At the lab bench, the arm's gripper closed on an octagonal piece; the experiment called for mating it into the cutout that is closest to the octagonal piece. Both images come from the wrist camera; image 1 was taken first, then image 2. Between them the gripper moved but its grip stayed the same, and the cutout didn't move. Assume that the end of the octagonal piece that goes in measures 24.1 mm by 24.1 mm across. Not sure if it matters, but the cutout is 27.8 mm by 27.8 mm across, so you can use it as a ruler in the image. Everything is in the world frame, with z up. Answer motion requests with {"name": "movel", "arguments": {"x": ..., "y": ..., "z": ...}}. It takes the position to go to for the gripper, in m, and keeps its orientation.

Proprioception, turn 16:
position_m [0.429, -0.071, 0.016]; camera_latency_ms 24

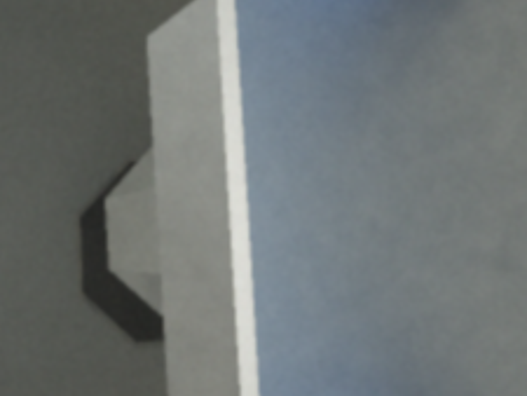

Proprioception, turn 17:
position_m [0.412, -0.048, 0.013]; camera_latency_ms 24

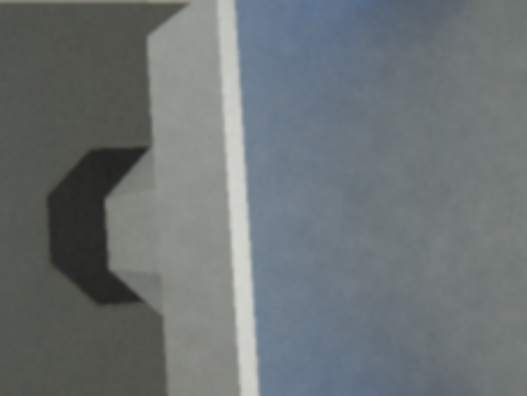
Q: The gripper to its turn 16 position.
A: {"name": "movel", "arguments": {"x": 0.429, "y": -0.071, "z": 0.016}}
